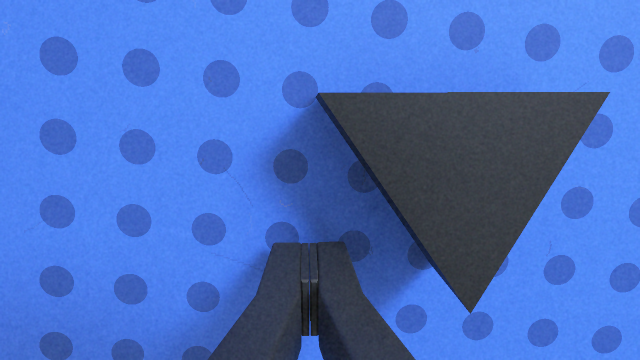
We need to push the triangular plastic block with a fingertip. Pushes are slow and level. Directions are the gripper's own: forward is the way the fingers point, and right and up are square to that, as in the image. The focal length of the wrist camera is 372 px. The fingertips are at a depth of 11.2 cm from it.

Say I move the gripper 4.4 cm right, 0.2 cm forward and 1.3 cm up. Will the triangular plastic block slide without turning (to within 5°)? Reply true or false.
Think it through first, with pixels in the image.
The push goes from [309, 267] to [457, 221].
In the image, it goes mostly right.
The center of mass is at [443, 162]. Projected to the push's height, it's at [432, 158].
The push's line passes below the center of mass.
Pushing right, below the center of mass, turns it counterclockwise.
Answer: false
